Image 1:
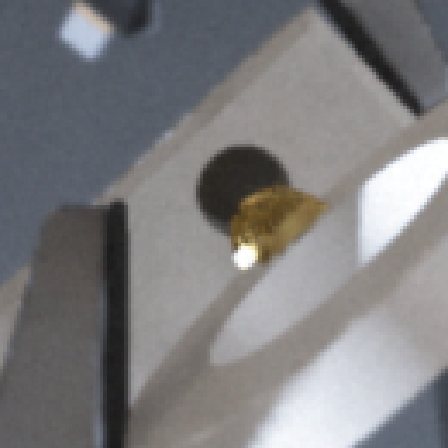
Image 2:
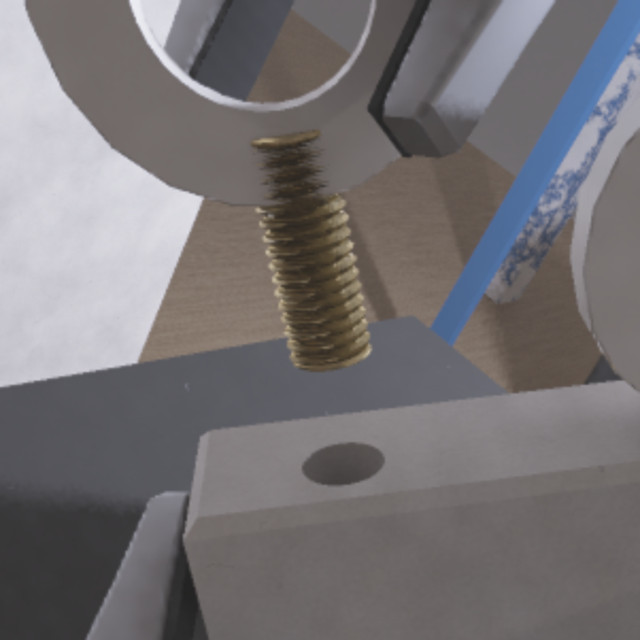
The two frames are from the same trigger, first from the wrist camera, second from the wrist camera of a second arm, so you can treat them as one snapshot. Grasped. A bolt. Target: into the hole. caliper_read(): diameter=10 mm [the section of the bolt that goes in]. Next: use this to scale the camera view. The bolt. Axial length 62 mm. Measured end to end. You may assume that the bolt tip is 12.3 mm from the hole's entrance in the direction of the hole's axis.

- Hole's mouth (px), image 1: [244, 192]
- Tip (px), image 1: [277, 234]
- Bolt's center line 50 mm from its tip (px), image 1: [382, 297]
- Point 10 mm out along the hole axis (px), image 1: [248, 197]
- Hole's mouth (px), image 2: [343, 463]
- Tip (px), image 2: [332, 356]
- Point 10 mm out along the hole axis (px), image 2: [332, 390]
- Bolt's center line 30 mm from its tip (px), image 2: [277, 90]
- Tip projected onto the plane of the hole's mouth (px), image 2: [344, 444]
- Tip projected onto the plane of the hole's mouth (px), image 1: [270, 225]

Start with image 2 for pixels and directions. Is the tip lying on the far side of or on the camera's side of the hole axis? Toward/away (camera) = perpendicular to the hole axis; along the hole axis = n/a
Far side

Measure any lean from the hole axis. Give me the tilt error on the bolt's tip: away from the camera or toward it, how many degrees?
Toward the camera, 3°

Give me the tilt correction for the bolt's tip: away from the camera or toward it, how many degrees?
Away from the camera, 3°

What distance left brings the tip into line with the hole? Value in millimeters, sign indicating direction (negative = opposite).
0.5

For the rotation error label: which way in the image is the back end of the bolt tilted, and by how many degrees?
Left, 3°
